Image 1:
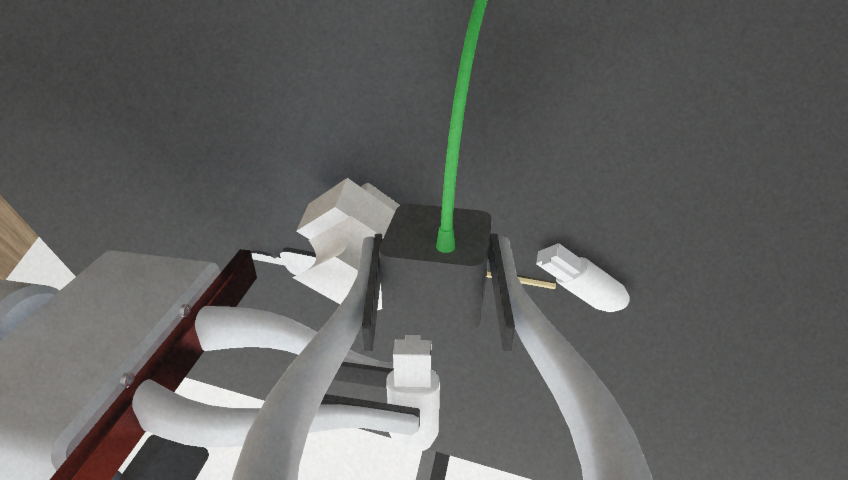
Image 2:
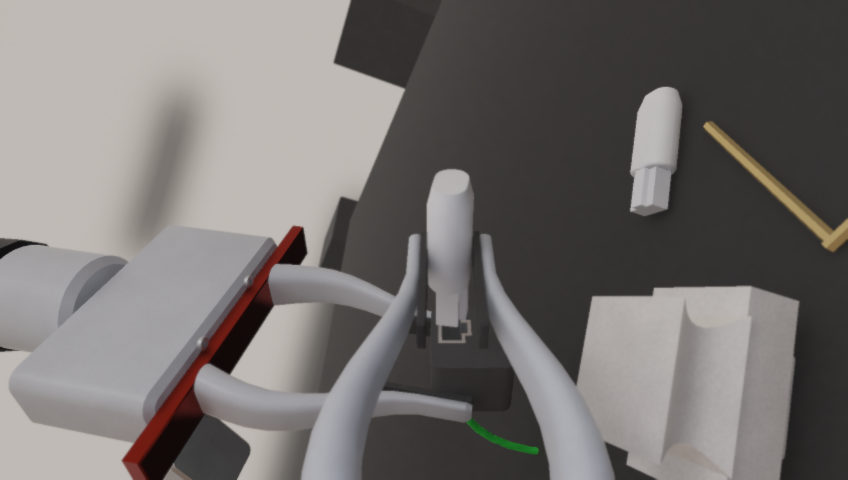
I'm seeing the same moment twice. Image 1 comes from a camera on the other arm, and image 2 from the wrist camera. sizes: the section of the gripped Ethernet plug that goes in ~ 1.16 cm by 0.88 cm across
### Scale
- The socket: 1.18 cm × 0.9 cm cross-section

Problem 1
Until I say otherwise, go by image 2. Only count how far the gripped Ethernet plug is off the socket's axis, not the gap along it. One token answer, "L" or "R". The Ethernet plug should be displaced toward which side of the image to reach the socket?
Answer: R
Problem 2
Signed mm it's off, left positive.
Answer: 0.7 mm
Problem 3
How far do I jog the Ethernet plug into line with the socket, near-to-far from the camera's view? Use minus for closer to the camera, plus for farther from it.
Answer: +9.4 mm
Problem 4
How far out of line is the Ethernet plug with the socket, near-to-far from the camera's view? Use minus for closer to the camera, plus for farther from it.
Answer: -9.4 mm
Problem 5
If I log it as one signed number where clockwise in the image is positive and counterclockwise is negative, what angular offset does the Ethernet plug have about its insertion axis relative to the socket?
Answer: 9°
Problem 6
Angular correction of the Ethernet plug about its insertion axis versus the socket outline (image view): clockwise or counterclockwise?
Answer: counterclockwise
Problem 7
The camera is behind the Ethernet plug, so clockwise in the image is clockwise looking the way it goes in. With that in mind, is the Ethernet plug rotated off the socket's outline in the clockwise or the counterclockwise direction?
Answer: It's rotated off in the clockwise direction.
